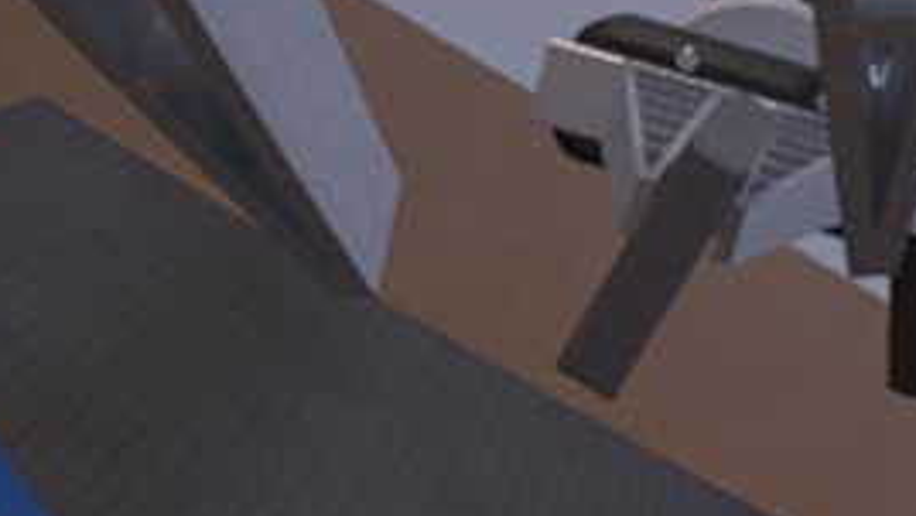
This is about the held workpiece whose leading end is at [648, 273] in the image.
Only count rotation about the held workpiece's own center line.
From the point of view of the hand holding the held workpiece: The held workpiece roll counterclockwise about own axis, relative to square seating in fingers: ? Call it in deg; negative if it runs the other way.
15
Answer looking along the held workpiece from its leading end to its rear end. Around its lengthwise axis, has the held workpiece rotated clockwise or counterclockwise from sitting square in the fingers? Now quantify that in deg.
Clockwise, 15°
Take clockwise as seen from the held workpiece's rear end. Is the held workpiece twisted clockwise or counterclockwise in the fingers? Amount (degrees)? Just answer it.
Counterclockwise, 15°
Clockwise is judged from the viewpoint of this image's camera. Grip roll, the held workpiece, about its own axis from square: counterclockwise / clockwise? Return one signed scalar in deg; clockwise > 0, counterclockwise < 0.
15
